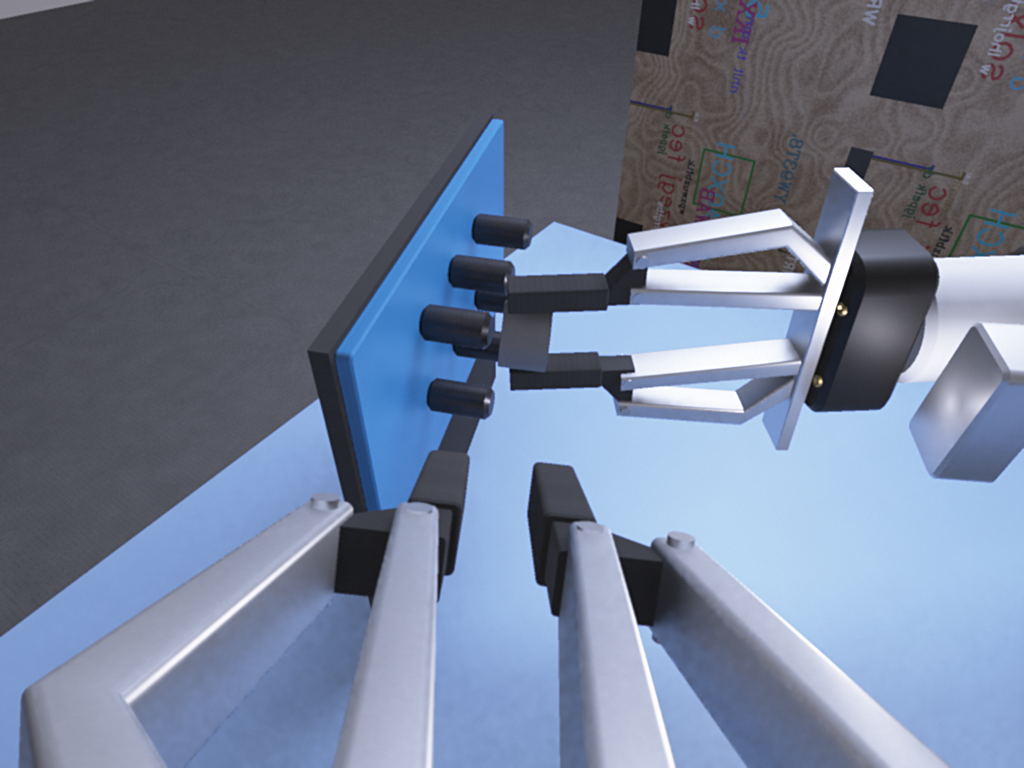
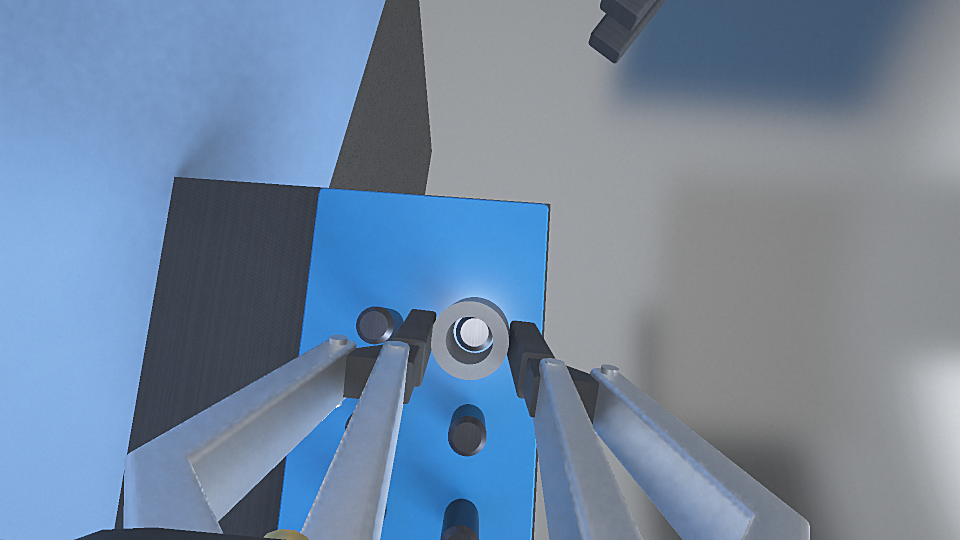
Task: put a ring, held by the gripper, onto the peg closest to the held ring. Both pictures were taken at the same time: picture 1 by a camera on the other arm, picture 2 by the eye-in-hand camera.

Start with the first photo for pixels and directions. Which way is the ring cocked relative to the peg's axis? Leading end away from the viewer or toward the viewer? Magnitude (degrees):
toward, 10°
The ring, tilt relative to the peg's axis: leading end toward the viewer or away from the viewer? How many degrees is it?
toward, 10°
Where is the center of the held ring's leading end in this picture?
(501, 333)
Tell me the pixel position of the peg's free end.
(490, 331)
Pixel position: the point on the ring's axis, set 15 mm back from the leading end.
(538, 337)
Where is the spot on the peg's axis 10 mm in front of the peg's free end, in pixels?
(515, 334)
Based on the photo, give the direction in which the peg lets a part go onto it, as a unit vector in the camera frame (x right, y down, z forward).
[-0.98, -0.15, 0.16]
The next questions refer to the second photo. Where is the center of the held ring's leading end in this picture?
(474, 331)
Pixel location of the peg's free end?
(474, 332)
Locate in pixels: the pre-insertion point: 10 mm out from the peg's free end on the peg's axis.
(474, 332)
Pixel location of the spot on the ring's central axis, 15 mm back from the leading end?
(470, 338)
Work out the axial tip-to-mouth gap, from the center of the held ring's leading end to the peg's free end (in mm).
4.4 mm
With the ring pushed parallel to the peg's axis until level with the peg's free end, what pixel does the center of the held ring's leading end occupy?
(474, 331)
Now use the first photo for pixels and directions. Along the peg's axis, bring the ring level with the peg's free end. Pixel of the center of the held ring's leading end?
(490, 331)
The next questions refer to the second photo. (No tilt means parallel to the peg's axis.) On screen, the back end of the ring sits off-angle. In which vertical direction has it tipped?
Down
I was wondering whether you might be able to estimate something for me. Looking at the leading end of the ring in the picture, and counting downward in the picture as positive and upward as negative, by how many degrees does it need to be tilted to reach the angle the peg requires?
+8°
